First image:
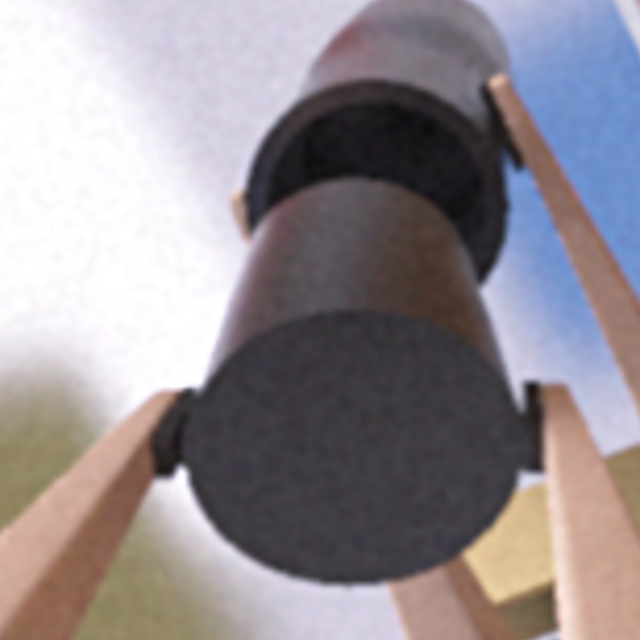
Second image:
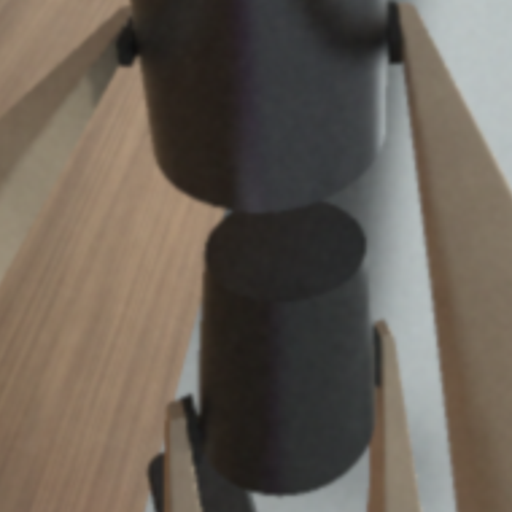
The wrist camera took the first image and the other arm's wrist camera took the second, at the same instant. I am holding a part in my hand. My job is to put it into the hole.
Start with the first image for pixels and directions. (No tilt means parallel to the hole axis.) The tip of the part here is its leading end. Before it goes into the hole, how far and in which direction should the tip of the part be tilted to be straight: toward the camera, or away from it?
7° away from the camera

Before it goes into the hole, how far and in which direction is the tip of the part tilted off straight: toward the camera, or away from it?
7° toward the camera

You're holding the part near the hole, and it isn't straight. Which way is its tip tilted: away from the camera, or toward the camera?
toward

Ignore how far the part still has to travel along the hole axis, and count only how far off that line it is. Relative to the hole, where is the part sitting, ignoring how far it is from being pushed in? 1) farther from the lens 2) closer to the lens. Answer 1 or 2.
1

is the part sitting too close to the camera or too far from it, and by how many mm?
too far from the camera, 3.3 mm

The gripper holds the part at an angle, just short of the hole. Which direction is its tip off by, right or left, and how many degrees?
Left, 8 degrees

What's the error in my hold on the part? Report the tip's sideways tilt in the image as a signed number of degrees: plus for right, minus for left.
-8°
